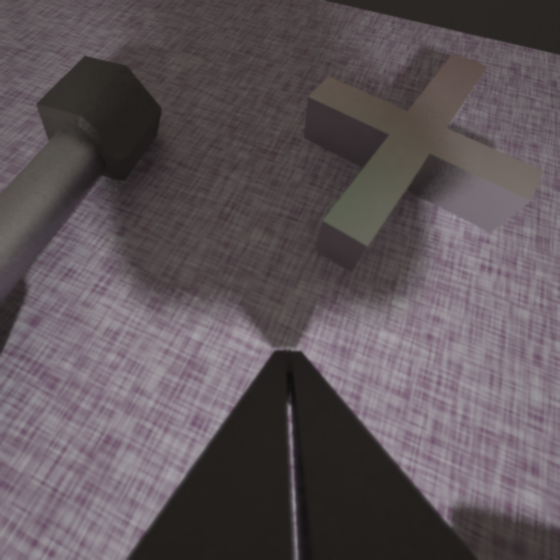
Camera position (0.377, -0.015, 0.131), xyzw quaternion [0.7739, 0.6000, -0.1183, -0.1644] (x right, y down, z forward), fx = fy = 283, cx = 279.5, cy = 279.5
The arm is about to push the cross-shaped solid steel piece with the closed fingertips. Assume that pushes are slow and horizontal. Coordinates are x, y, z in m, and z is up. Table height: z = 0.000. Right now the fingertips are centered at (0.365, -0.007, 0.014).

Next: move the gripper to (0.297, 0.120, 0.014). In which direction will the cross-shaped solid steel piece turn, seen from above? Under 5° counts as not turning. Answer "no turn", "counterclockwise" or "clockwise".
counterclockwise

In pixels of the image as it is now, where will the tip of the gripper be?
(480, 178)
